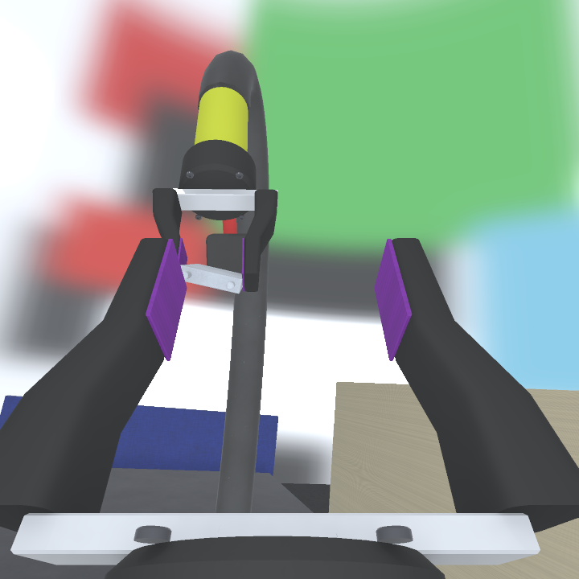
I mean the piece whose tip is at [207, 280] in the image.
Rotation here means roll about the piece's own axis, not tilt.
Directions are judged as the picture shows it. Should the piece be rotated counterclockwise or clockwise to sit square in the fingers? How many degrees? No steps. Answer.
Counterclockwise, 13°
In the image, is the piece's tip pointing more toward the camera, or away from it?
Toward
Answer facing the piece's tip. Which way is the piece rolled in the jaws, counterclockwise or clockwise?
Clockwise
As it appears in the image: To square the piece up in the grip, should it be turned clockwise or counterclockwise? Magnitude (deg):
Counterclockwise, 13°
